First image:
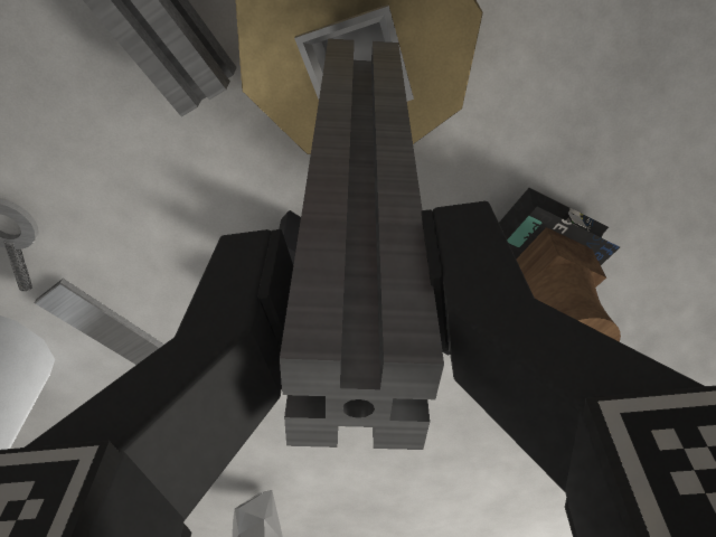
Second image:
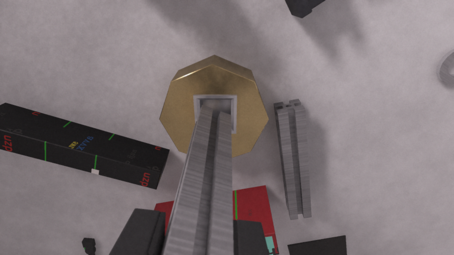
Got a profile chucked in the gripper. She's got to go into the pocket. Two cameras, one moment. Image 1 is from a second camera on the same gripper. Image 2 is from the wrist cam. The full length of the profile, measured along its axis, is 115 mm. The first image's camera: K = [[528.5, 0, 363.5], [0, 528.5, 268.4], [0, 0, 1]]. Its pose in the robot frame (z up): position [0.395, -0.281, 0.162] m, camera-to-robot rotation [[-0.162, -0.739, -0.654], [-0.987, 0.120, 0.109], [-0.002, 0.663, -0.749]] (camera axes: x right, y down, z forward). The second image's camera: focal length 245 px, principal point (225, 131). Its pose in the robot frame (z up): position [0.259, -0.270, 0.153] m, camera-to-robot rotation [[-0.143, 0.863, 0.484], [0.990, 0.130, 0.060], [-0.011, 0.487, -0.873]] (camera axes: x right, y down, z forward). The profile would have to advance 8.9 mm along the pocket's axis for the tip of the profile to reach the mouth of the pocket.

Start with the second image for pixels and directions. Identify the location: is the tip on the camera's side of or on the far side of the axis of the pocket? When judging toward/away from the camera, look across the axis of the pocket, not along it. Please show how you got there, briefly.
The second image: tip at (211, 122), pocket at (215, 115)
The first image: tip at (361, 75), pocket at (356, 69)
Let g be the gap along the axis, d the offset away from the second image's camera, and s the offset to the right in the second image
s ≈ -2.0 mm
In the second image it looks 5.1 mm out along the axis: 0.43 g + 0.9 d + 0.01 s = 5.1
In the first image it looks 1.5 mm out along the axis: 0.36 g - 0.91 d + 0.2 s = 1.5
Solving: g = 8.9 mm, d = 1.4 mm
So: Far side

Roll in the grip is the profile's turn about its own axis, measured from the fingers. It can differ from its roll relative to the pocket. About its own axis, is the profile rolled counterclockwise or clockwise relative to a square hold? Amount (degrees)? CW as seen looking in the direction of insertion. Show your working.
Across its tip, its midline runs from (197, 117) to (225, 127)
Square in the fingers, that would run from (196, 120) to (226, 124)
So it's rolled about 12° clockwise
So: Clockwise, 12 degrees

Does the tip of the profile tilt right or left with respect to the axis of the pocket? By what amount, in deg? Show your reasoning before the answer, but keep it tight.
Tip at (211, 122)
50 mm back along its center line: (205, 169)
If it were straight, that would be at (205, 169)
The difference has a component of 0.1 px left
At about 2.04 px/mm, that's 0.1 / 2.04 = 0.0 mm
Its tail end leans asin(0.0 / 50) = 0° that way
So: 0 degrees

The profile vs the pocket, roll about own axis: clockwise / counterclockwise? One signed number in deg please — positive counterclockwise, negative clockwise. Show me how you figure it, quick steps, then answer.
Across its tip, its midline runs from (197, 117) to (225, 127)
Matched to the pocket, that would run from (196, 122) to (226, 122)
So it's rolled about 21° clockwise
So: -21
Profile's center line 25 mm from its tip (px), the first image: (361, 112)
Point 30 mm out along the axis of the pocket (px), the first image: (354, 112)
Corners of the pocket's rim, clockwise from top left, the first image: (311, 46), (379, 24), (398, 91), (335, 111)
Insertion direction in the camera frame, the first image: [0.00, -0.66, 0.75]
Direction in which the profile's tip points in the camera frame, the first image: [0.00, -0.66, 0.75]
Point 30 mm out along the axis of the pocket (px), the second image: (213, 137)
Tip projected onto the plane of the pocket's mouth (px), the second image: (212, 116)
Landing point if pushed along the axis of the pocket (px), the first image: (361, 64)
